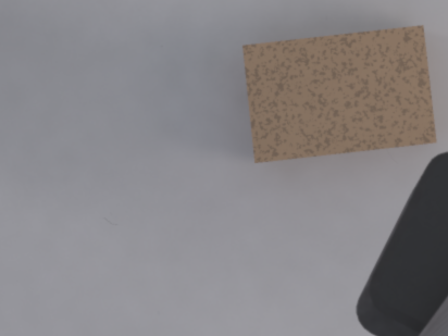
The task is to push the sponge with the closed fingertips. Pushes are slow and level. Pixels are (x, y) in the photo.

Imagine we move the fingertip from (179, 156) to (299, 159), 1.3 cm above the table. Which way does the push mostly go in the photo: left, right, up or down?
right

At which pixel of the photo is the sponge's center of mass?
(341, 94)

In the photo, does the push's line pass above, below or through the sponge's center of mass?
Below it

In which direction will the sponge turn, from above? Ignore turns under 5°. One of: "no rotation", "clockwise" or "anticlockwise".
anticlockwise
